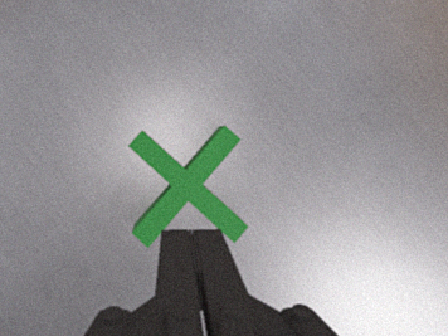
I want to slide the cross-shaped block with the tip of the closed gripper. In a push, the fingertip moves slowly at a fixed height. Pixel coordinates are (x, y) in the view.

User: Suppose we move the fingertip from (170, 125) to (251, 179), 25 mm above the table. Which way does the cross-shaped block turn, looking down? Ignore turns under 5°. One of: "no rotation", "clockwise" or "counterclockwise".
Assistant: clockwise
